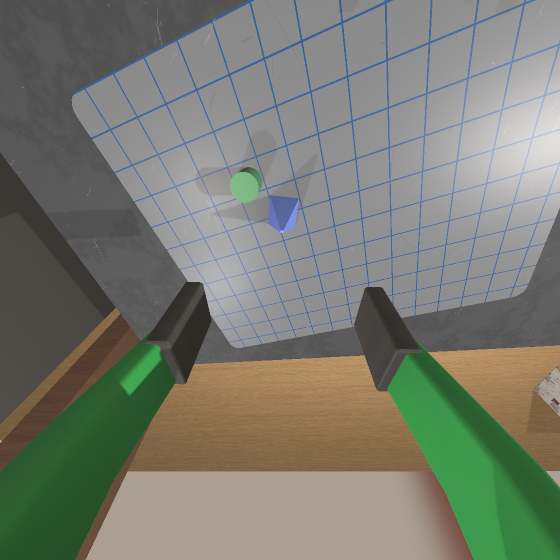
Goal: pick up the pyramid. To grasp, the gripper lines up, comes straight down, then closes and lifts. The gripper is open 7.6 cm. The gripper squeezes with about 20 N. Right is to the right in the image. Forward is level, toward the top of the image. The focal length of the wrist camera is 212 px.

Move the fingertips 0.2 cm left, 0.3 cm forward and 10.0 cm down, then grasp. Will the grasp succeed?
Yes.

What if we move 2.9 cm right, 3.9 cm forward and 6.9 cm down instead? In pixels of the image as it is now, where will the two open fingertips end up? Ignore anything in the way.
[271, 191] and [385, 194]
